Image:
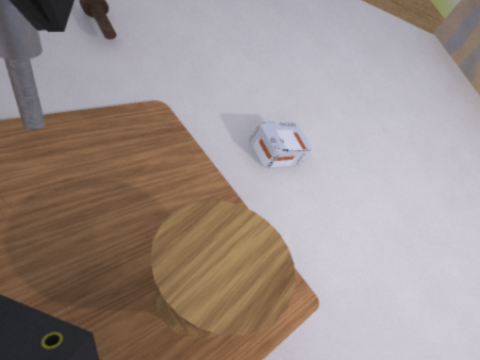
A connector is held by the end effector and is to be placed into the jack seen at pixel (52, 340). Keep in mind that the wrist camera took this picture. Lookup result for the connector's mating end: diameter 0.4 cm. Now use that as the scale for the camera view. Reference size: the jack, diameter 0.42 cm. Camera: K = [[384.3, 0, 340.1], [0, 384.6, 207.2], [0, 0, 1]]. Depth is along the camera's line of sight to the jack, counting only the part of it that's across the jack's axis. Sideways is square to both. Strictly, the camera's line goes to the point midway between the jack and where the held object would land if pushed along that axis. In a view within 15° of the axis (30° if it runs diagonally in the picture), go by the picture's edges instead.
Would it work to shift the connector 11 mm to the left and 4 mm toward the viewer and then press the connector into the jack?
Yes. It's already straight, so go ahead.
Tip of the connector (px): (34, 125)
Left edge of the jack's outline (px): (44, 343)
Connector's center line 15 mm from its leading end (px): (18, 63)
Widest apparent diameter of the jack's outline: 16 px
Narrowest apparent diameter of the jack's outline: 10 px
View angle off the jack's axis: 30°
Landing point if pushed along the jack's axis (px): (84, 317)
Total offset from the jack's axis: 12 mm
